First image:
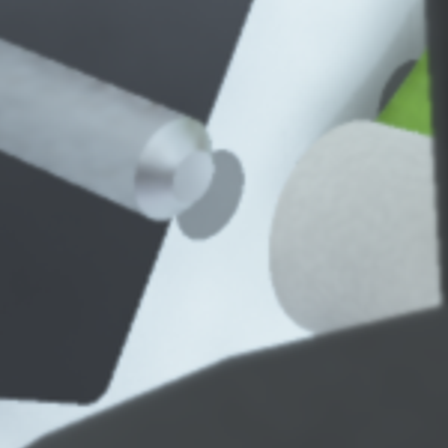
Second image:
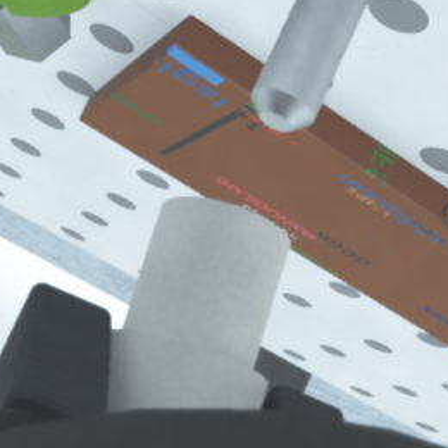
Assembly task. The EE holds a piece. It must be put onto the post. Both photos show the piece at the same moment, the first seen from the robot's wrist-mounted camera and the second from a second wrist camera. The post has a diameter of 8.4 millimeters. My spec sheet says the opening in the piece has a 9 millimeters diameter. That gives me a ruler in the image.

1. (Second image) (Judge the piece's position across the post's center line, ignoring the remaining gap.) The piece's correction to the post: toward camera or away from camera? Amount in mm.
Toward camera, 1.5 mm.
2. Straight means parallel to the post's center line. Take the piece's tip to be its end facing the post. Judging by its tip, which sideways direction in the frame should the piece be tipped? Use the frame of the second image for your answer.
Right
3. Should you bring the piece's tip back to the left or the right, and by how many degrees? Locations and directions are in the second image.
The right, 7°
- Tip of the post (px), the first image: (193, 177)
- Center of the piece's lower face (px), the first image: (344, 227)
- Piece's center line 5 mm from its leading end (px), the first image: (394, 243)
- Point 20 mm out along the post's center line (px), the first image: (394, 264)
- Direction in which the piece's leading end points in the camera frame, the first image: [-0.83, -0.23, 0.51]
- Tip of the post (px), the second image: (275, 121)
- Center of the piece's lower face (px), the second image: (225, 224)
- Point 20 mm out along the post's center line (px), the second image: (208, 266)
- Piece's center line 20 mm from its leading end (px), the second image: (177, 380)
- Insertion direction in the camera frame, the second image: [0.41, -0.90, 0.16]
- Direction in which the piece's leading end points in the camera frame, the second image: [0.29, -0.94, 0.15]
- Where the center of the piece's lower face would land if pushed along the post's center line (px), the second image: (271, 125)
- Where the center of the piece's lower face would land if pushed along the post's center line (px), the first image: (206, 168)
